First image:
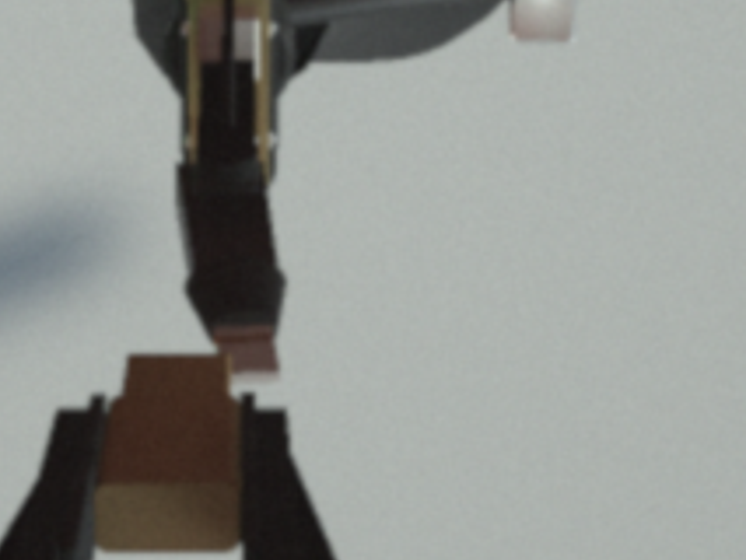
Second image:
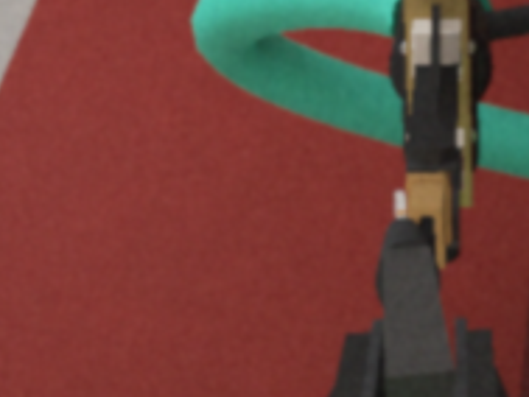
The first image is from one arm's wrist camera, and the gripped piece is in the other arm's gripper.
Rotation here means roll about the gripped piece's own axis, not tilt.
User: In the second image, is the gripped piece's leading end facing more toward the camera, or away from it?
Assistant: away

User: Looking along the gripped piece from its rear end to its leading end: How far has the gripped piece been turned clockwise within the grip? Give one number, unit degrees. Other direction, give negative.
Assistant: 0

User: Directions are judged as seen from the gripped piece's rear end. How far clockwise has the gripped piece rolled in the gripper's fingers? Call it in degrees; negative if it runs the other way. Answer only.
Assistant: 0

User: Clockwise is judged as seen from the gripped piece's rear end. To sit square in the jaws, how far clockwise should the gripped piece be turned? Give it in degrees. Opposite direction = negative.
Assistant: 0
